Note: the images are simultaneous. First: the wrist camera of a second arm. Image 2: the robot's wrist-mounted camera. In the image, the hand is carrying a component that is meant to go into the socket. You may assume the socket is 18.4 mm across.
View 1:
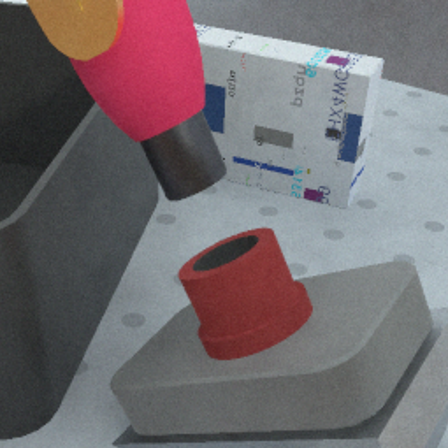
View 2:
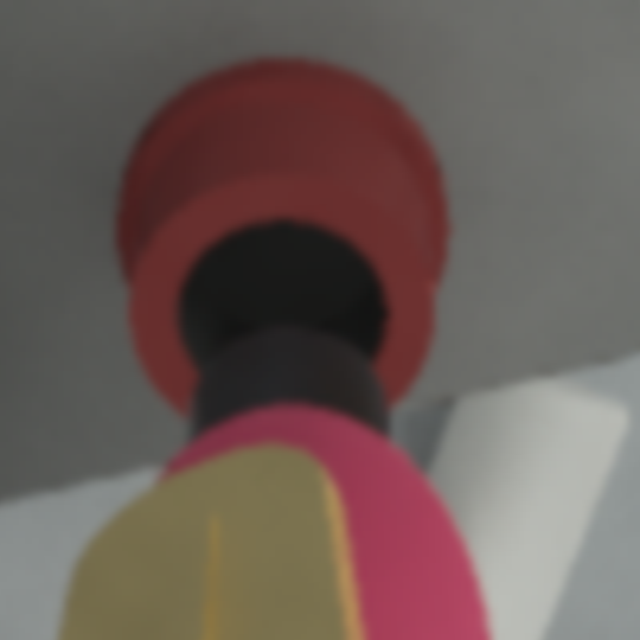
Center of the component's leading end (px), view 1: (197, 185)
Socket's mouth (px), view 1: (225, 253)
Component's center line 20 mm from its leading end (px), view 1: (160, 104)
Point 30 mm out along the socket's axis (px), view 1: (174, 137)
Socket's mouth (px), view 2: (282, 315)
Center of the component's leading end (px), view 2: (288, 410)
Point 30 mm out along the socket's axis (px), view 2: (281, 487)
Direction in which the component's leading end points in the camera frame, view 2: [-0.04, -0.46, 0.89]
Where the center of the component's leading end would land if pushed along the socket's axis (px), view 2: (288, 313)
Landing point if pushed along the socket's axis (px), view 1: (227, 252)
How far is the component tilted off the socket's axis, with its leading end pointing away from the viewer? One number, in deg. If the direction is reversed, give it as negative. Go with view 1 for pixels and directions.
+1
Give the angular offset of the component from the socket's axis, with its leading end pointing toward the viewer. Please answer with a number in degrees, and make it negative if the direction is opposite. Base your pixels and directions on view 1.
-1
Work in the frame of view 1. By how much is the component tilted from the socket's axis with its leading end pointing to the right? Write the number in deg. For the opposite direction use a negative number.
+1
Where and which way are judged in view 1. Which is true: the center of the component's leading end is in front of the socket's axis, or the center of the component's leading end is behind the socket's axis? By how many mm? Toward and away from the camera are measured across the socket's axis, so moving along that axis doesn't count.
In front, 0.3 mm
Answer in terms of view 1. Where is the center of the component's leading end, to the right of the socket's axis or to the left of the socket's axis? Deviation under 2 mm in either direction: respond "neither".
neither
